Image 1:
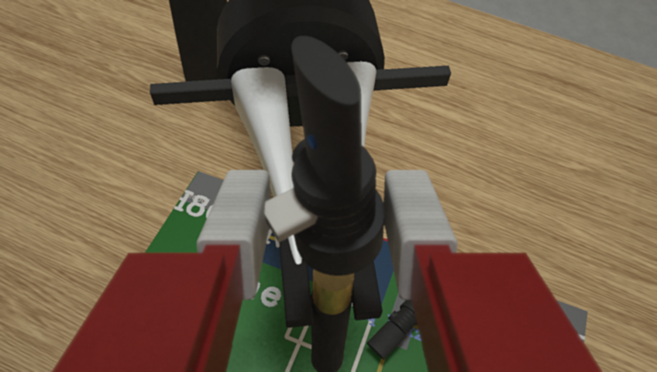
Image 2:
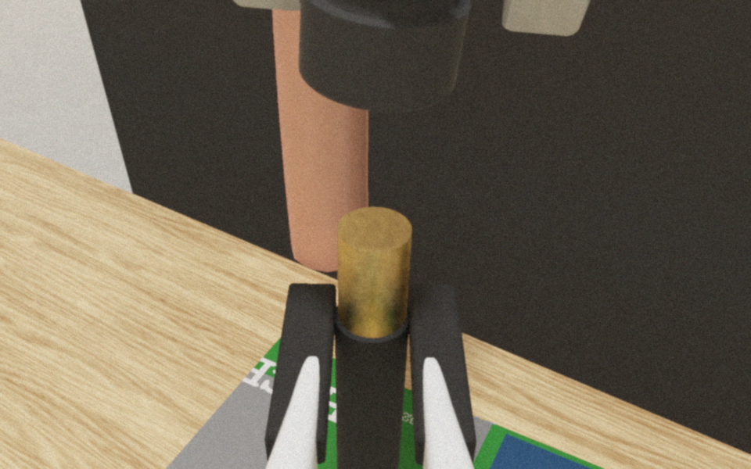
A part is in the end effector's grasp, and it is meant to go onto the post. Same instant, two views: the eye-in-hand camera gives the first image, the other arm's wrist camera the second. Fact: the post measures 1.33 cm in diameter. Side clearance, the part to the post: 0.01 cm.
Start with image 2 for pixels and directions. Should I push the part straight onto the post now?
Not yet. Tilt the part's tail end 4° left and 3° farther from the camera, pivoting on its leading end. Move the part 2.4 mm closer to the camera. Then slide it straight on.
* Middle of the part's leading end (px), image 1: [339, 236]
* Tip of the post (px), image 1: [333, 271]
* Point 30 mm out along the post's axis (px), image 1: [337, 226]
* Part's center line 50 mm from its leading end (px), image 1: [328, 110]
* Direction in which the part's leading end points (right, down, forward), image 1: [0.06, 0.58, 0.81]
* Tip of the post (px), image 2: [374, 228]
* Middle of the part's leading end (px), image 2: [377, 72]
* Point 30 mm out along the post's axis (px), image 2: [379, 70]
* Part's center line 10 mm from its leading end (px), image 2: [384, 10]
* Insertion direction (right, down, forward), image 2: [-0.02, 0.79, 0.61]
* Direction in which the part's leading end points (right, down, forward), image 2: [-0.10, 0.76, 0.64]
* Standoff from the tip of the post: 28.6 mm
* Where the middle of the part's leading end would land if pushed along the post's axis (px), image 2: [373, 220]
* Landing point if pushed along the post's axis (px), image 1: [335, 278]
